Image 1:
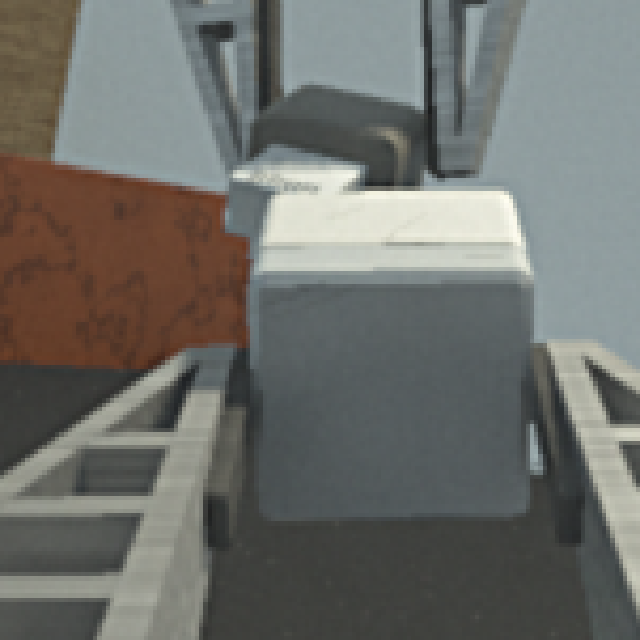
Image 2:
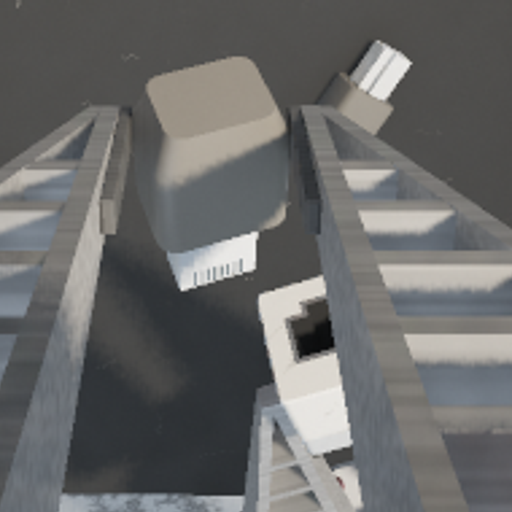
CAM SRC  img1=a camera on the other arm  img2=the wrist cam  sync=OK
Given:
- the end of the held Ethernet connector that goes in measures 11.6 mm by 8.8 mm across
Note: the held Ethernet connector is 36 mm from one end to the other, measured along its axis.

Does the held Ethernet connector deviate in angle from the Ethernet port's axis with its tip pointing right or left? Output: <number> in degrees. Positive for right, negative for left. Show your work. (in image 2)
Tip at [210, 263]
30 mm back along its center line: [210, 130]
If it were straight, that would be at [145, 144]
The difference has a component of 64.5 px right
At about 7.84 px/mm, that's 64.5 / 7.84 = 8.2 mm
Its rear end leans asin(8.2 / 30) = 16° that way, so its tip points left
Answer: -16
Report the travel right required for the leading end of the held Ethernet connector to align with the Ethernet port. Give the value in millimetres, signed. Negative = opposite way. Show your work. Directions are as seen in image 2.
Tip at [210, 263], Ethernet port at [329, 329]
Gap along the axis ≈ 29.5 mm
Pushed straight in, it lands at [258, 350]
Its miss has a component of 73.0 px left
Scale that way ≈ 5.87 px/mm
Offset = 73.0 / 5.87 = 12.4 mm
Answer: 12.4
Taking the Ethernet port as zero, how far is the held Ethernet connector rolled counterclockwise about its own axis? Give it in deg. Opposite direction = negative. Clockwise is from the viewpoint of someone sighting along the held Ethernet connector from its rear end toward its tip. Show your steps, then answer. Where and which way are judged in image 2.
Across its tip, its midline runs from [173, 273] to [247, 252]
Matched to the Ethernet port, that would run from [172, 268] to [248, 258]
So it's rolled about 10° counterclockwise
Answer: 10
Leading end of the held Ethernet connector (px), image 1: [274, 216]
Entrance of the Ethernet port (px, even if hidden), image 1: [390, 304]
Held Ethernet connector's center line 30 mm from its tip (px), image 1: [354, 151]
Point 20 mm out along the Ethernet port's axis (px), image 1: [389, 240]
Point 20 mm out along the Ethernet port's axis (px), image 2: [304, 270]
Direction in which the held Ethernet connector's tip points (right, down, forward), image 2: [0.01, 0.65, 0.76]
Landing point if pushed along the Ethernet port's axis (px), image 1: [255, 305]
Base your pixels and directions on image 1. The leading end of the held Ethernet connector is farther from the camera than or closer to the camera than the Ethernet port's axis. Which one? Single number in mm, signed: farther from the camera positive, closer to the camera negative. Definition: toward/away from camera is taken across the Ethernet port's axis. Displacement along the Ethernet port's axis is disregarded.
1.6
